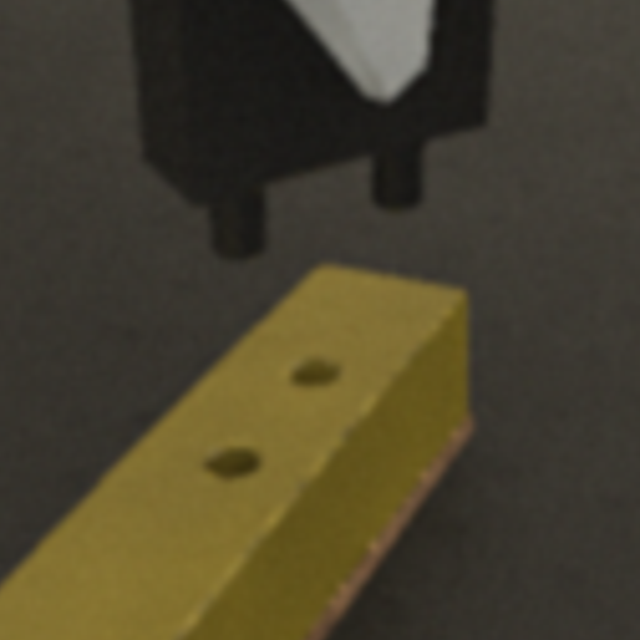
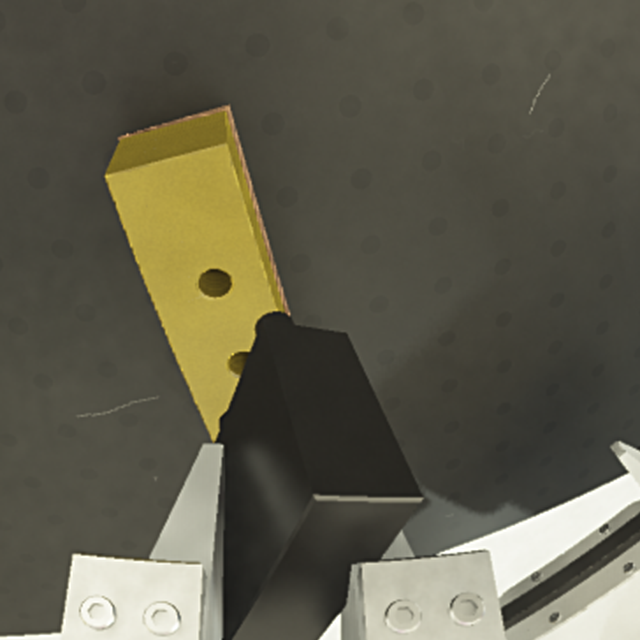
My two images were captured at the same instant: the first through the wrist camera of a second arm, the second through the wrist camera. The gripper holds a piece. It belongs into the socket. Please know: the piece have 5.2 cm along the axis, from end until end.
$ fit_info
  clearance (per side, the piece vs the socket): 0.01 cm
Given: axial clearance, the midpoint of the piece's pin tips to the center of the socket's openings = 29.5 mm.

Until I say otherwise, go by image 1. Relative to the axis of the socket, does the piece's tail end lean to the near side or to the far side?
Near side
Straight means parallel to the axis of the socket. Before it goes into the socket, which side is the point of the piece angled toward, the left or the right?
It's angled toward the left.
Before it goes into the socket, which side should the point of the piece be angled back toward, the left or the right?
It should be angled back toward the right.
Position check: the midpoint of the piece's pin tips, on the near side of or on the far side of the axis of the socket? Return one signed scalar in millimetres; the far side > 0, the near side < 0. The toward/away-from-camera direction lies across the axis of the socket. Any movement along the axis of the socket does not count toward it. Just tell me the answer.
2.7
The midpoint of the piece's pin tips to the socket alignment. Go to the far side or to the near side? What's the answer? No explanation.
Near side
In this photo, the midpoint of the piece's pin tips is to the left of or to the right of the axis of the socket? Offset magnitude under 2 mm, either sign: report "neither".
Right
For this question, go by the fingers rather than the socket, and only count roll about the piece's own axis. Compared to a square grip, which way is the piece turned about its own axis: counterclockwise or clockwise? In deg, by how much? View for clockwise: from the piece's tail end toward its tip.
Clockwise, 19°
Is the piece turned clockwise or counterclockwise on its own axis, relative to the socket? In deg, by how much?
Clockwise, 33°
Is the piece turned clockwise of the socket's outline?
Yes.
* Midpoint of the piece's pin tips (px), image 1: (320, 224)
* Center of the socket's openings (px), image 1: (275, 413)
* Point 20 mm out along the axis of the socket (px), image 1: (262, 298)
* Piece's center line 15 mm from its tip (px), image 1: (318, 129)
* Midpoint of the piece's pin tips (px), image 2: (254, 375)
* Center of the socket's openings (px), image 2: (229, 326)
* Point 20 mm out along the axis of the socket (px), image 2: (232, 378)
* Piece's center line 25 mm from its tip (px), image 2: (276, 465)
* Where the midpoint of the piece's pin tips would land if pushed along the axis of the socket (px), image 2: (247, 297)
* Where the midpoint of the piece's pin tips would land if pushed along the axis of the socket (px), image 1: (333, 398)
